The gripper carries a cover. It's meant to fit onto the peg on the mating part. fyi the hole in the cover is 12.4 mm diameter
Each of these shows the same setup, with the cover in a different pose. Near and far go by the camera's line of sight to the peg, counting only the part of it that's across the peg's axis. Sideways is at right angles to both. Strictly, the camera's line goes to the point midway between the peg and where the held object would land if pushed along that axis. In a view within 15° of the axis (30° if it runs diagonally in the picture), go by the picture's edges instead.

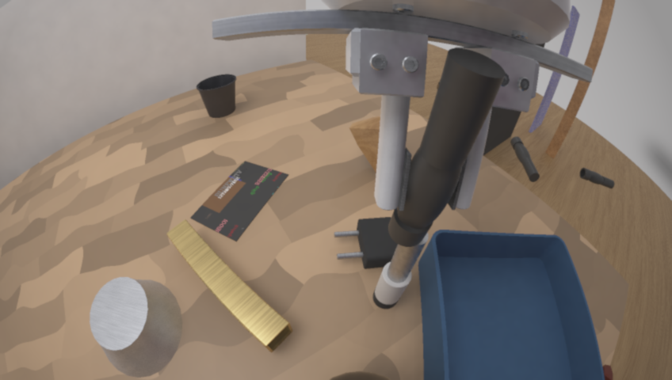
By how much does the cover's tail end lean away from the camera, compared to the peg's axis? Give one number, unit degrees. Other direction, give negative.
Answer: -8
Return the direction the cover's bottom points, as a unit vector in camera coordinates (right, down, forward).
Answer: [-0.01, 0.60, 0.80]
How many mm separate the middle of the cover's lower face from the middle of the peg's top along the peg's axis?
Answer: 1.7 mm

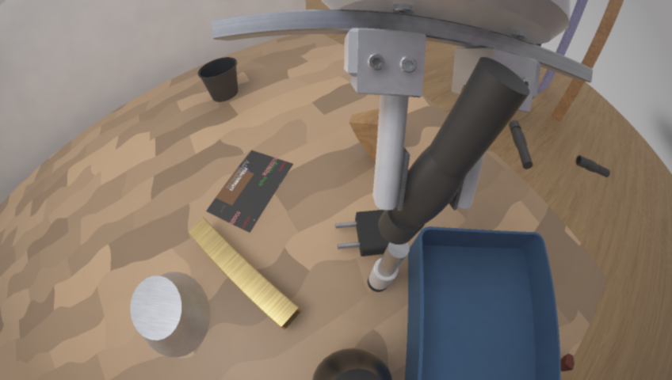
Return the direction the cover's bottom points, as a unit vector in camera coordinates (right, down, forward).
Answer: [-0.16, 0.55, 0.82]
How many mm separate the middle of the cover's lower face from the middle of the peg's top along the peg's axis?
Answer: 31.1 mm

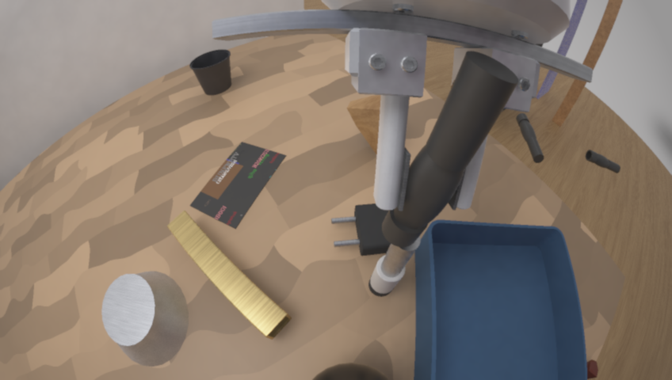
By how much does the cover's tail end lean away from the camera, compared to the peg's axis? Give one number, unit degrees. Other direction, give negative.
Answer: 3
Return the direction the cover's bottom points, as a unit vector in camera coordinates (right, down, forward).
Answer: [-0.11, 0.59, 0.80]
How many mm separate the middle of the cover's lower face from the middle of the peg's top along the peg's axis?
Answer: 3.0 mm

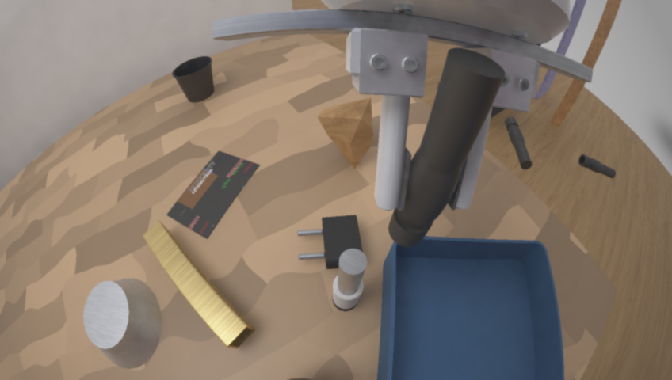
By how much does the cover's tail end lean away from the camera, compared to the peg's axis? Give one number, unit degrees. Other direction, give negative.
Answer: 0
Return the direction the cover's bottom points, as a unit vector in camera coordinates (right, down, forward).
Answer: [-0.01, 0.60, 0.80]
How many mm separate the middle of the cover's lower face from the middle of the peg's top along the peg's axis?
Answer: 5.7 mm

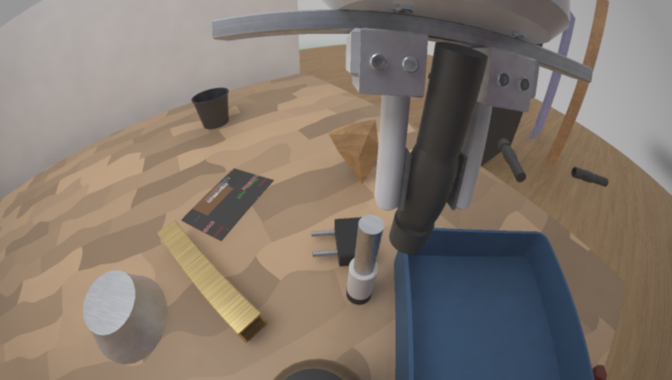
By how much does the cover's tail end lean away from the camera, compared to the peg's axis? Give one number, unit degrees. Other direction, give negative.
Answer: -2
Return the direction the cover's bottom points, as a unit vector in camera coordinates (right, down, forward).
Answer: [-0.02, 0.72, 0.69]
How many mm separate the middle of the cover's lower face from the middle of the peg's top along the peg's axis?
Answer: 4.1 mm

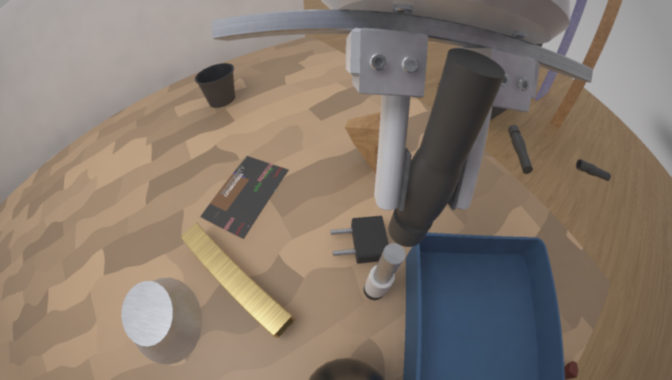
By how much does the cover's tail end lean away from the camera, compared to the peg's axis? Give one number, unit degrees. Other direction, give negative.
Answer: 0
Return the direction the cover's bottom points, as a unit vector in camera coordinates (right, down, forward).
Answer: [-0.01, 0.60, 0.80]
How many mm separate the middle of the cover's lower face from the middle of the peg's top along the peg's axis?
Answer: 26.8 mm

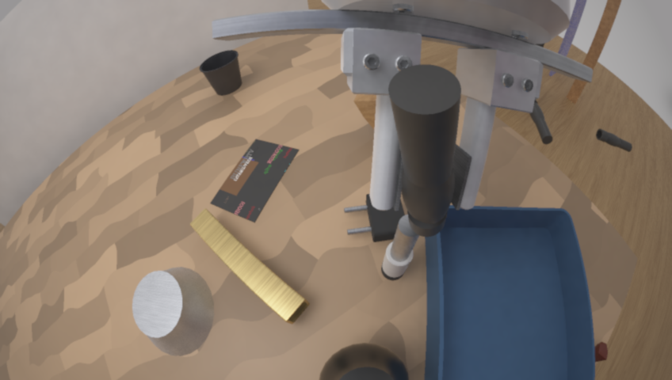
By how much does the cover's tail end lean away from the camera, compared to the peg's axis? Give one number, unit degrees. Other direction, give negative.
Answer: -13
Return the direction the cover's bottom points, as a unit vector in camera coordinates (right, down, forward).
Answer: [0.30, 0.42, 0.85]
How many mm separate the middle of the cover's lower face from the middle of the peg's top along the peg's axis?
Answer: 8.8 mm

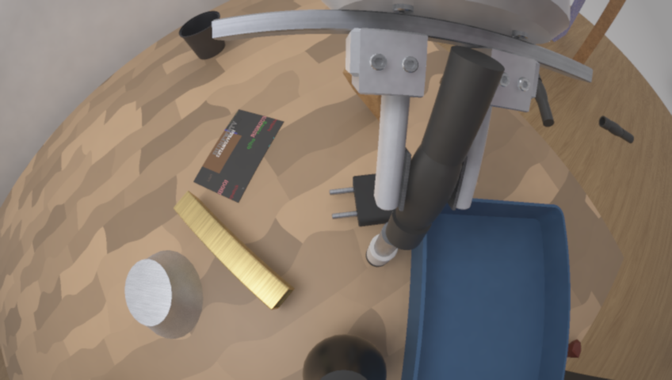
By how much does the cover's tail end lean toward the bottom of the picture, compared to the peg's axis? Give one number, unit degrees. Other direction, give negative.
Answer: -18
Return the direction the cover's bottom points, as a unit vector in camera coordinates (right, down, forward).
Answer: [-0.06, 0.65, 0.76]
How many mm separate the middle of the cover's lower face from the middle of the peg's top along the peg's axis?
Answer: 5.9 mm
